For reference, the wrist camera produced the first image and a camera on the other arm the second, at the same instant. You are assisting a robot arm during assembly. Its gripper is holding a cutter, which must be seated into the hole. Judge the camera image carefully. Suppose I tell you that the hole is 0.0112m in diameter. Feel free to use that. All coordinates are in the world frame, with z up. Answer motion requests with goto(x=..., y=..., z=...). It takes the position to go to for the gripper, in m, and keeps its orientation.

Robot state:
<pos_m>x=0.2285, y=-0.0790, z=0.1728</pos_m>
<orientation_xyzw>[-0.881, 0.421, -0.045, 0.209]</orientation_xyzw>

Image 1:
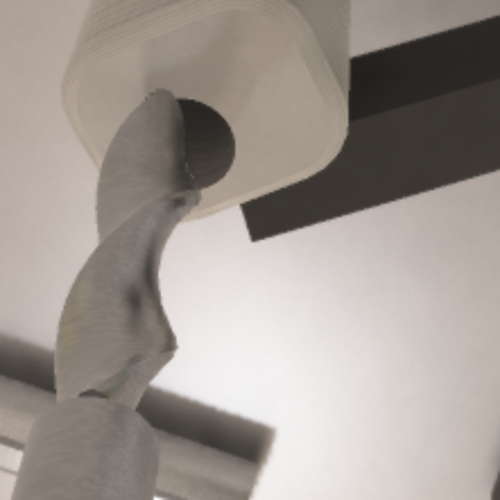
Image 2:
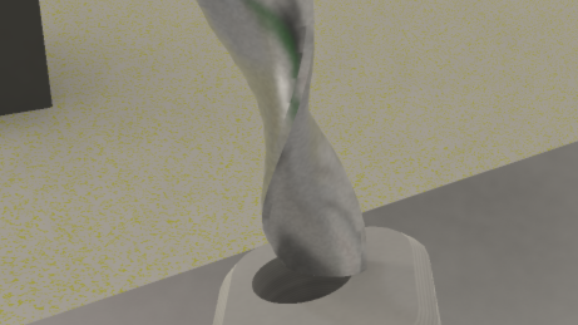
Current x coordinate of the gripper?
0.2285 m

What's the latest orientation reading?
[-0.881, 0.421, -0.045, 0.209]

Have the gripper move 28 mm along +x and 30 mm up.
goto(x=0.2565, y=-0.0790, z=0.2028)
